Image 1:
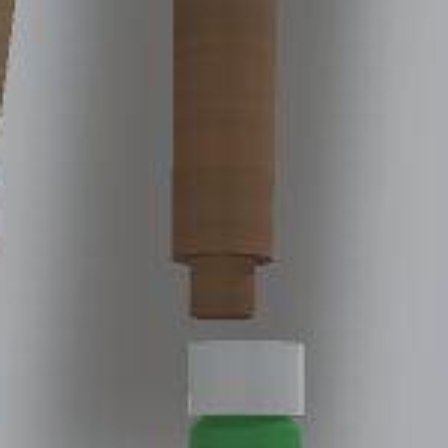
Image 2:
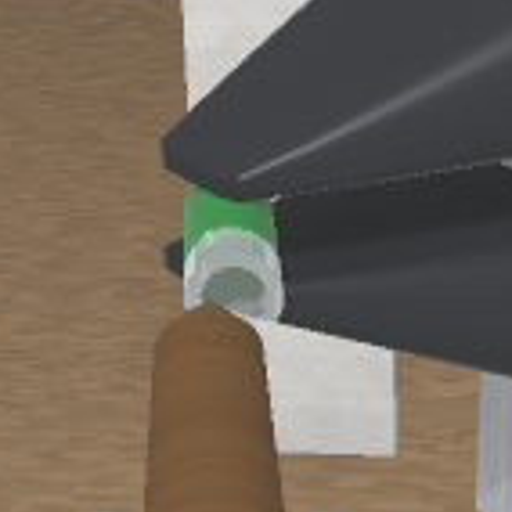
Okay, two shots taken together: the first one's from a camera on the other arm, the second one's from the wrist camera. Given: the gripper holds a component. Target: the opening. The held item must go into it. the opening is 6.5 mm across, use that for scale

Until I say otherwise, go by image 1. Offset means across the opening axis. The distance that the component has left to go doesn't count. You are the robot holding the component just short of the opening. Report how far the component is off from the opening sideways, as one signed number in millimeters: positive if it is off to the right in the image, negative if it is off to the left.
-2 mm
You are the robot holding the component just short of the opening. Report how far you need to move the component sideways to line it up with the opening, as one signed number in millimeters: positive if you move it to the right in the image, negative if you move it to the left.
+2 mm
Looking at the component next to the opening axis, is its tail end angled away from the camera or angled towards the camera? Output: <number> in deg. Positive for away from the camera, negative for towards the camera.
0
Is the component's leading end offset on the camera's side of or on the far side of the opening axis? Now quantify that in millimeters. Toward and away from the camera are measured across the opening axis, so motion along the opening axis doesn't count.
Far side, 3 mm
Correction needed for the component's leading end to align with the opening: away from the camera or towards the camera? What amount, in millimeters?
Towards, 3 mm
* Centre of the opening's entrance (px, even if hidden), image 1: [246, 344]
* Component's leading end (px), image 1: [221, 317]
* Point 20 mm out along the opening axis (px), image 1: [247, 115]
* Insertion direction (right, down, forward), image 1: [0.00, 0.99, -0.16]
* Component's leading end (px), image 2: [208, 330]
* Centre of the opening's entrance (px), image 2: [234, 298]
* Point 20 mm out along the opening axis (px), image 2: [240, 393]
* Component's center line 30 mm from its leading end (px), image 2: [213, 491]
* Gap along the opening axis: 3 mm
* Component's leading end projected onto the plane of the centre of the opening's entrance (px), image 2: [207, 319]
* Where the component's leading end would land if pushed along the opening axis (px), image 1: [221, 346]
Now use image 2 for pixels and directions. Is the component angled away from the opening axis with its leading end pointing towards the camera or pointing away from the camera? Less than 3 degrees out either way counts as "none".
none
